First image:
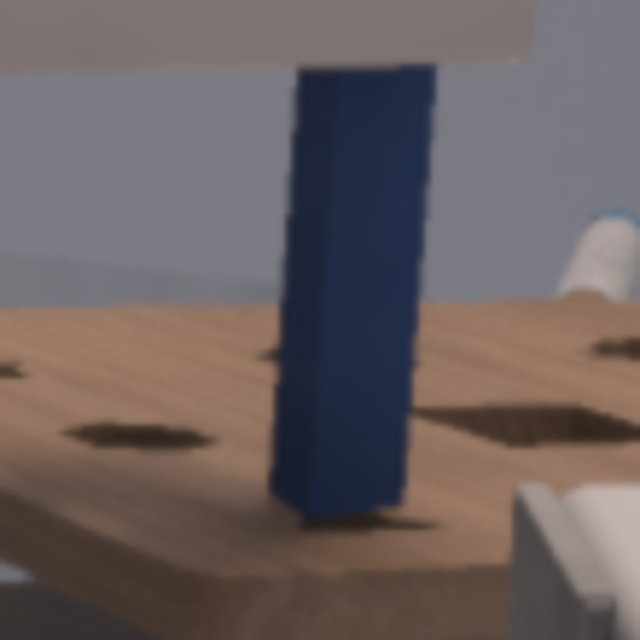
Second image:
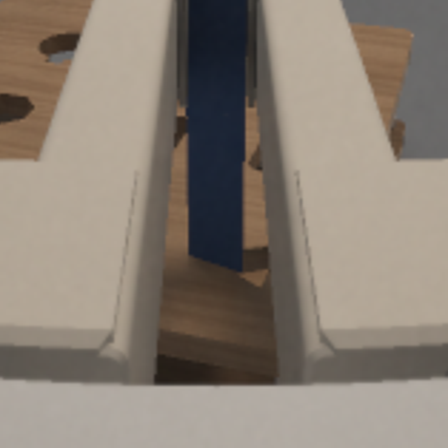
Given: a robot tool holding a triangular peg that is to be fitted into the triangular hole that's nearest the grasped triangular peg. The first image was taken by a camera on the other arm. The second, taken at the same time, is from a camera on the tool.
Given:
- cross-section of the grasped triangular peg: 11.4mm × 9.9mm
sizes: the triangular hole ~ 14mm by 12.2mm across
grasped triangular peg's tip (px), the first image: (326,505)
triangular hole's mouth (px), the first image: (354,519)
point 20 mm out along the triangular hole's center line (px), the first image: (373,270)
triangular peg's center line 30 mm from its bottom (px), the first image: (353,134)
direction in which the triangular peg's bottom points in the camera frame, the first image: [-0.05, 0.98, 0.20]
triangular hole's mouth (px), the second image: (248,260)
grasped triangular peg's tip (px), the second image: (224,255)
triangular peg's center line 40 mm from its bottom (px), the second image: (225,60)
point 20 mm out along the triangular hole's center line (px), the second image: (250,168)
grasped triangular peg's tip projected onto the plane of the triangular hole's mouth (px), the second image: (224,256)
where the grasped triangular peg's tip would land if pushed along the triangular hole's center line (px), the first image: (326,507)

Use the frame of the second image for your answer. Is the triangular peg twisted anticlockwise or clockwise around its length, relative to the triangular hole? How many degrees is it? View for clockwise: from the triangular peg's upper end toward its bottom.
anticlockwise, 17°

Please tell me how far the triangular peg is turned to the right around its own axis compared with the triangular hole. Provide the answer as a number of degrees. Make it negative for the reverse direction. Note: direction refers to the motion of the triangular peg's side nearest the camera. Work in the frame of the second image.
17

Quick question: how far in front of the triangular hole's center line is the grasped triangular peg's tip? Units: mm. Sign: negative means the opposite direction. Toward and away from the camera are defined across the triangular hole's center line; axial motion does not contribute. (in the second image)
-1.4
